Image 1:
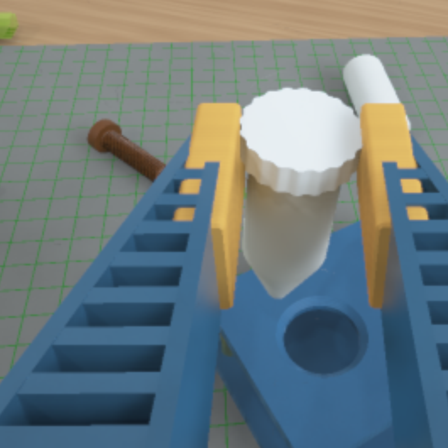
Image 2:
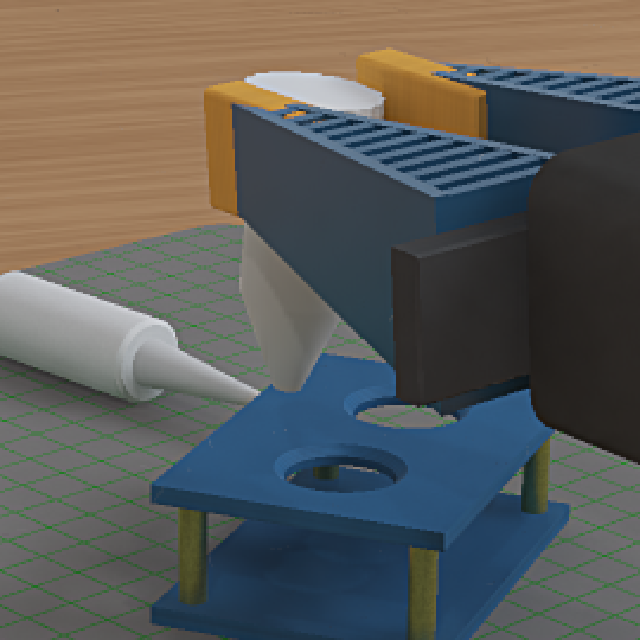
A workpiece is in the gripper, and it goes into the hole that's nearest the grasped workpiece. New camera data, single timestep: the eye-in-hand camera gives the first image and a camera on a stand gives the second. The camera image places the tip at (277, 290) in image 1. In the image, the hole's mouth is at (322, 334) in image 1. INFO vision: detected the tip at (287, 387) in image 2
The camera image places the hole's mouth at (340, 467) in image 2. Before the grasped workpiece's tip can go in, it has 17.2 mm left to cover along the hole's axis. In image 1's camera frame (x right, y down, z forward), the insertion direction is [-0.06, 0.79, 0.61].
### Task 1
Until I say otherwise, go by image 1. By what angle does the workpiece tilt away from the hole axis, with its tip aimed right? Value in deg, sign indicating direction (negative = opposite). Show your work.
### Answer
Tip at (277, 290)
50 mm back along its center line: (301, 133)
If it were straight, that would be at (285, 125)
The difference has a component of 17.2 px right
At about 5.29 px/mm, that's 17.2 / 5.29 = 3.3 mm
Its rear end leans asin(3.3 / 50) = 4° that way, so its tip points left
Answer: -4
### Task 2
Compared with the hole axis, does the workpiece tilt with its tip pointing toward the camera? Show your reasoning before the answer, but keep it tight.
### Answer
Tip at (277, 290)
50 mm back along its center line: (301, 133)
If it were straight, that would be at (285, 125)
The difference has a component of 5.5 px toward the camera
At about 3.36 px/mm, that's 5.5 / 3.36 = 1.6 mm
Its rear end leans asin(1.6 / 50) = 2° that way, so its tip points away from the camera
Answer: No
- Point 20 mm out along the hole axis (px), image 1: (328, 284)
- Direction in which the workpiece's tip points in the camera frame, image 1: [-0.12, 0.76, 0.63]
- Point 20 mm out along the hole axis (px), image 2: (342, 359)
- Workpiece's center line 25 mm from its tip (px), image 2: (299, 246)
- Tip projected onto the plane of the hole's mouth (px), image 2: (285, 481)
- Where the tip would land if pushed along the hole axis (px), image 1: (275, 332)
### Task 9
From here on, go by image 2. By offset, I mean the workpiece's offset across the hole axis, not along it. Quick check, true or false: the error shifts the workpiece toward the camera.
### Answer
True
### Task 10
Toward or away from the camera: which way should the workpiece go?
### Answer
Away from the camera
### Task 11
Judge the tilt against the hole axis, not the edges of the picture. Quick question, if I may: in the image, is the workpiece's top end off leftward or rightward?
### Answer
It is off 4° rightward.
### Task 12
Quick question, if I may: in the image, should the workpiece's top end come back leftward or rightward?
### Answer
It should come back 4° leftward.
